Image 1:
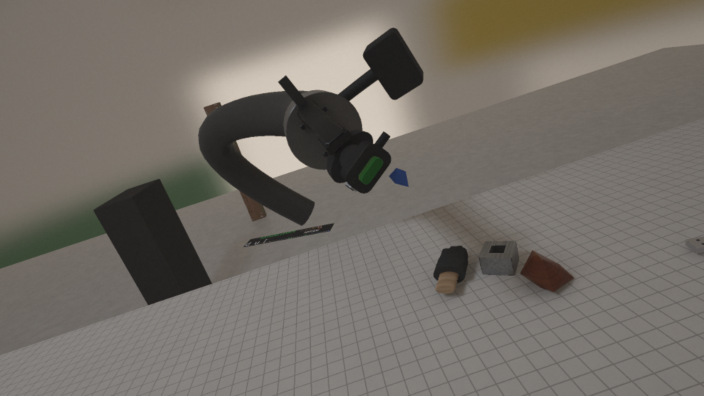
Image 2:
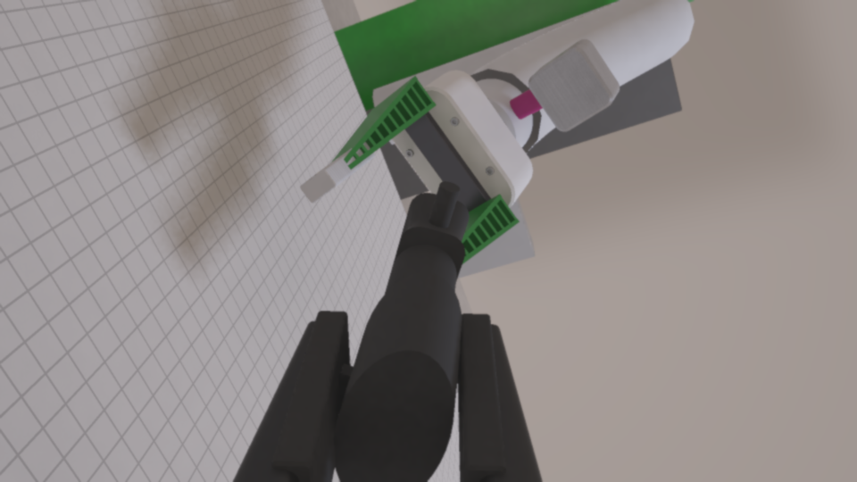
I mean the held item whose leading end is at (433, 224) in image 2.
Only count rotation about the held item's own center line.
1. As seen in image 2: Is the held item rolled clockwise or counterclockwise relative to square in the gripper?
Clockwise

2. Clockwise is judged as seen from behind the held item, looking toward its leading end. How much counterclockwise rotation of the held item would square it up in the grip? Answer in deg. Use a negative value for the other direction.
15

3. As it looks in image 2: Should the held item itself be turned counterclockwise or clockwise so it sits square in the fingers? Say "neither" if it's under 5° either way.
Counterclockwise

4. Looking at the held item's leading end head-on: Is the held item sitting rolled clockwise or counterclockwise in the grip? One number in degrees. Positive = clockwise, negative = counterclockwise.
-15
